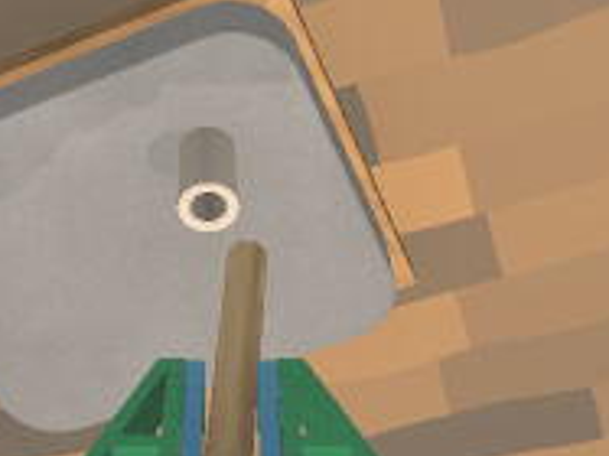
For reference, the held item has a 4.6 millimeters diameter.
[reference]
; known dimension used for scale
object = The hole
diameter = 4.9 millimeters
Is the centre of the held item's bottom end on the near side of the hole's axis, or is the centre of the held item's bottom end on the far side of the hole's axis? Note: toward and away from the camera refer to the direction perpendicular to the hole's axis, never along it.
near side
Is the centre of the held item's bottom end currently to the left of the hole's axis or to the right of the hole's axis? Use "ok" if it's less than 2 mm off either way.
right
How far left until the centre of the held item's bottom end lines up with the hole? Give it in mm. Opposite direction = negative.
+5
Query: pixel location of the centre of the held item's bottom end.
[247, 256]
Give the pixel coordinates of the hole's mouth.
[208, 207]
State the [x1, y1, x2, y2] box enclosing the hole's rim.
[190, 193, 226, 222]
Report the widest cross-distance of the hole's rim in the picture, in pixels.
36 px
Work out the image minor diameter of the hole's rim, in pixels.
29 px
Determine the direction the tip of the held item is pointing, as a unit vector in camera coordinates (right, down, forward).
[0.07, -0.61, 0.79]
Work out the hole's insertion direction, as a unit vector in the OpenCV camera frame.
[-0.03, -0.61, 0.79]
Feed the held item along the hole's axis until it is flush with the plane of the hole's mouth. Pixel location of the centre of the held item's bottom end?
[239, 138]
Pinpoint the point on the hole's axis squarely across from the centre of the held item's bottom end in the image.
[212, 328]
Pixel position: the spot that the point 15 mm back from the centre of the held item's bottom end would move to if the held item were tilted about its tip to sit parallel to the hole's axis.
[253, 346]
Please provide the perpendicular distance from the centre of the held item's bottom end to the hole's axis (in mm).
12 mm
